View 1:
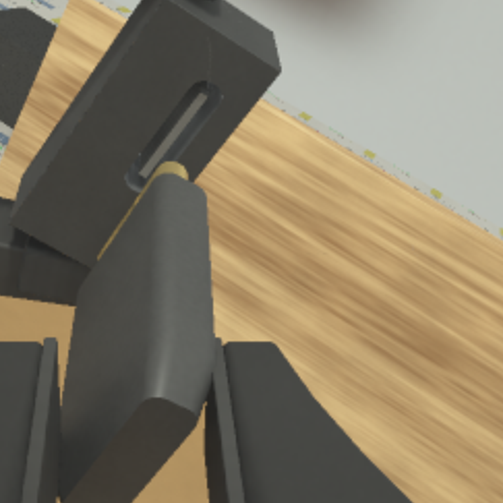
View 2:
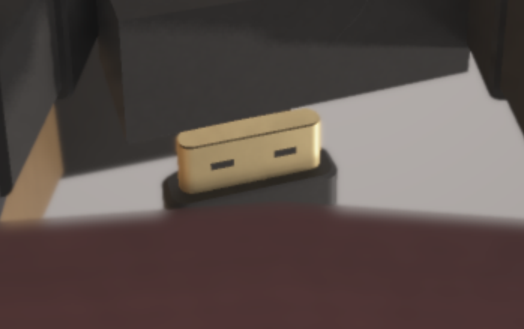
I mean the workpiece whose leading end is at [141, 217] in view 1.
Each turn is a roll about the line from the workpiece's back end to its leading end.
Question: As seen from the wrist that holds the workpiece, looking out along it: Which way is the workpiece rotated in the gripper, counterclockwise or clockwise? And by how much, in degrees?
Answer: Clockwise, 30 deg
